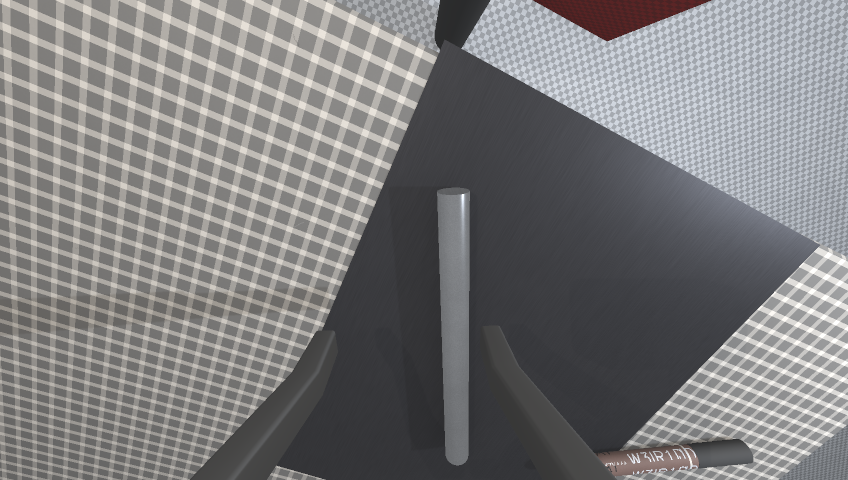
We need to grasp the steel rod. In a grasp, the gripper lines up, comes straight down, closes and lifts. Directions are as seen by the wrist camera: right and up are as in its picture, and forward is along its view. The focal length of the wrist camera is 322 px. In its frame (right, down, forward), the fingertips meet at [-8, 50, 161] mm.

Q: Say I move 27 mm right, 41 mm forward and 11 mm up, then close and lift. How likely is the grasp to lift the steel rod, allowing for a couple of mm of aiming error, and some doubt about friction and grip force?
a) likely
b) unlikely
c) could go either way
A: c
